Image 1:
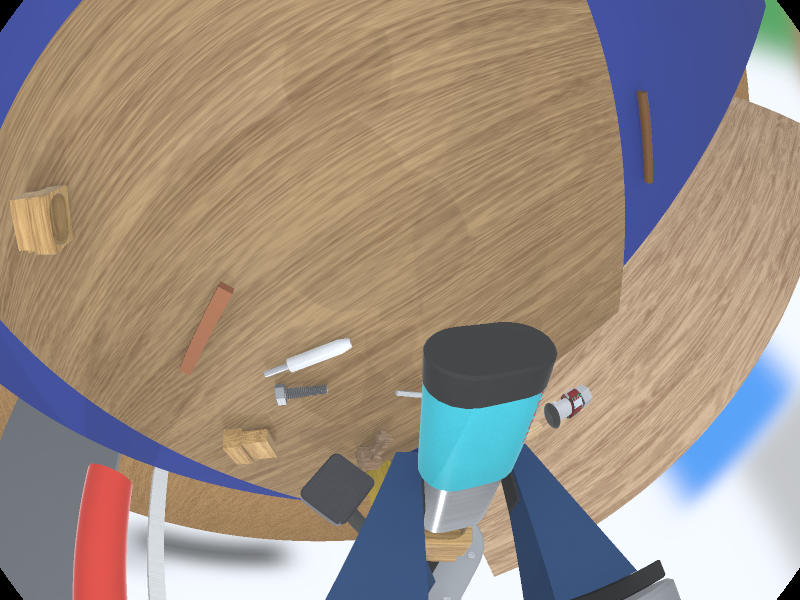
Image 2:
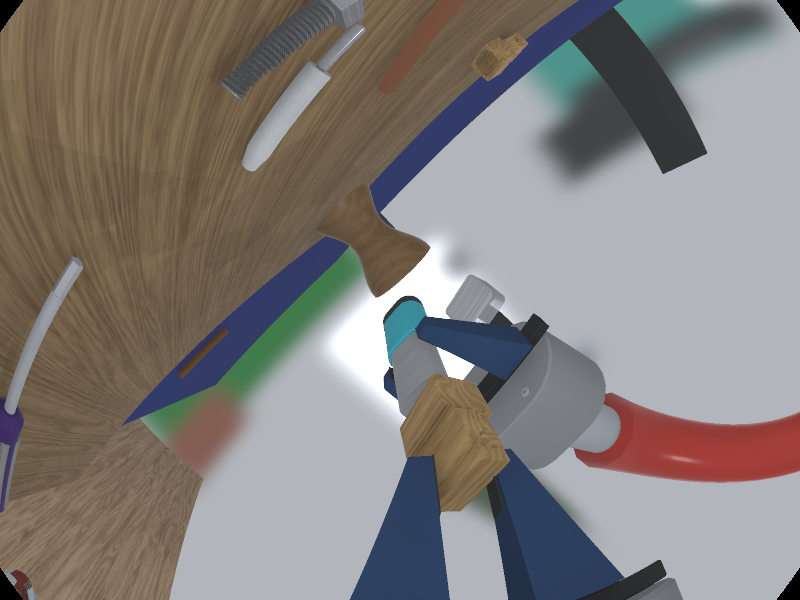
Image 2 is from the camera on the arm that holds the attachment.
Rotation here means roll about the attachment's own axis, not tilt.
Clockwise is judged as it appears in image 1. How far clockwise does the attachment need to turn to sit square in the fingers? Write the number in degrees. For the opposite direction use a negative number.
23.9
